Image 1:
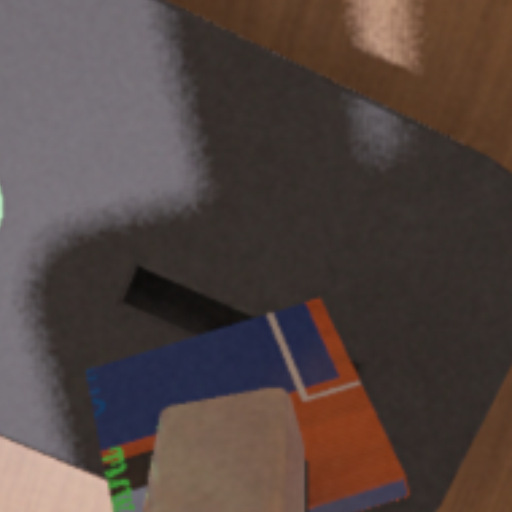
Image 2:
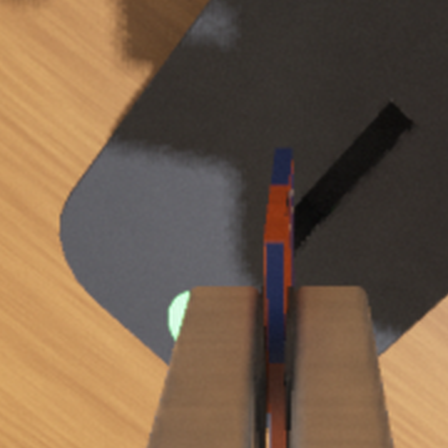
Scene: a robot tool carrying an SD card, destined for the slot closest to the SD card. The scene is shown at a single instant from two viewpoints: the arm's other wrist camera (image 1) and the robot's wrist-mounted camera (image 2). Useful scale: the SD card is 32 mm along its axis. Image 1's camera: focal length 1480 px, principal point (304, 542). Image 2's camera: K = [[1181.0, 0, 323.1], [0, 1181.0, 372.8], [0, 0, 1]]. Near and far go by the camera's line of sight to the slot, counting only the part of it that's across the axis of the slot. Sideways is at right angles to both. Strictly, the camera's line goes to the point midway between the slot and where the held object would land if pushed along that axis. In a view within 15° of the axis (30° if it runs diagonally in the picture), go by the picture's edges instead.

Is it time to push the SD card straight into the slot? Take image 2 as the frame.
Not yet. Tilt the SD card's back end 12.0° to the left and 16.1° away from the viewer, pivoting on its leading end. Roll it 39.6° clockwise, as seen from its back end. Shift the SD card 4 mm toward the viewer. Then slide it straight in.
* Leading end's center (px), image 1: (205, 342)
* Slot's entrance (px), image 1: (242, 334)
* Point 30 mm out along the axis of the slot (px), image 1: (243, 401)
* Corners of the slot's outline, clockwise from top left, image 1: (137, 266), (361, 366), (344, 401), (121, 303)
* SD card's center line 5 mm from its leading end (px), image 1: (213, 367)
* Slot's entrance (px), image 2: (339, 181)
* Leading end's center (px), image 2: (285, 240)
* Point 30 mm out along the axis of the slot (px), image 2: (254, 282)
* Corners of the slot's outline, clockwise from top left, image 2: (389, 102), (414, 125), (294, 252), (271, 231)
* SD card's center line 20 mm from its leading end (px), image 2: (280, 304)
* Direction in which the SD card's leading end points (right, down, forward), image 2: [0.00, -0.46, 0.89]
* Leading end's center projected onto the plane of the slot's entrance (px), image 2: (320, 199)
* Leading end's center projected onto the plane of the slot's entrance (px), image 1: (208, 317)
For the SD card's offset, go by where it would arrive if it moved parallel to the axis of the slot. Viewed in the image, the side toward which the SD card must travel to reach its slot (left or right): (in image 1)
Right
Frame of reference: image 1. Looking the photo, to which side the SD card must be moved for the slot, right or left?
Right
